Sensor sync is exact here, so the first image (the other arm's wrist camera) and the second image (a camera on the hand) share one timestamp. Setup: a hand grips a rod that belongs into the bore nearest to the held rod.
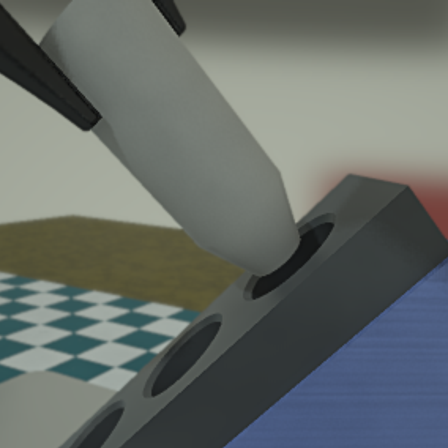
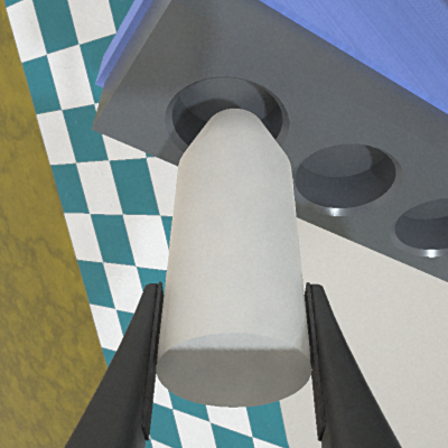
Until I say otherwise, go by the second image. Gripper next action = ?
Tilt the rod's back end 6 deg away from the camera, pivoting on its leading end. Shift the rod 2.3 mm left. Then guide it straight in.
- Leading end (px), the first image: [277, 255]
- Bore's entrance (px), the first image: [287, 256]
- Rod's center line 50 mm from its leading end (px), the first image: [147, 101]
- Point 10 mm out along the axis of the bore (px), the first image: [264, 230]
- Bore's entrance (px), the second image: [227, 125]
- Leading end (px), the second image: [234, 132]
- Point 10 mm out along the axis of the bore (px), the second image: [225, 152]
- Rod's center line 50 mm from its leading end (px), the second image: [234, 281]
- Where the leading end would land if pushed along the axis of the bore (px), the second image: [235, 125]
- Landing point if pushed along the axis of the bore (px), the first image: [283, 262]

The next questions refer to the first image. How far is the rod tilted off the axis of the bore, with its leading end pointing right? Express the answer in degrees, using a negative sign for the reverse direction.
-1
